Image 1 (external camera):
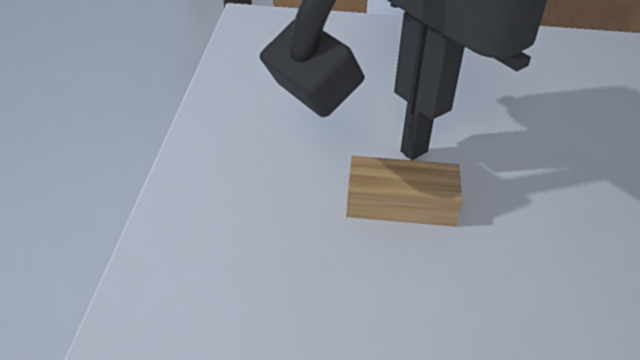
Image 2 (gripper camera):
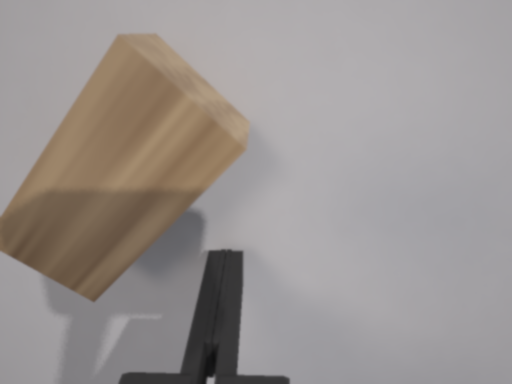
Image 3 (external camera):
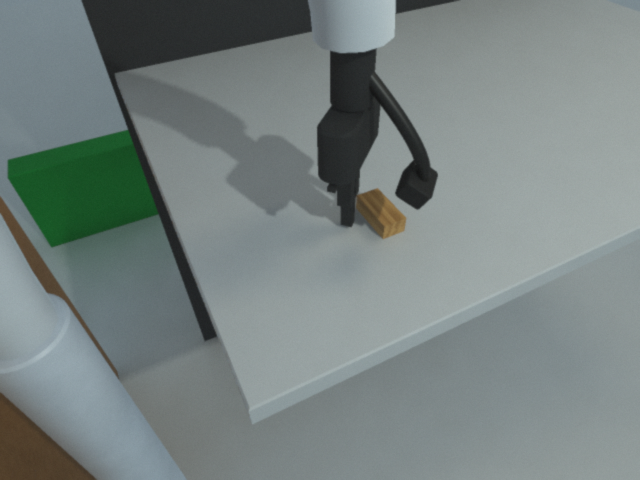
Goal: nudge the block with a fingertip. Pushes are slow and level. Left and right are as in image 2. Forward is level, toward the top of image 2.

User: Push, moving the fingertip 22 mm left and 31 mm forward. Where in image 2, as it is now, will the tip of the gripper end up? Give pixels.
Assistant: [141, 177]

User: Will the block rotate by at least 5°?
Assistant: No.
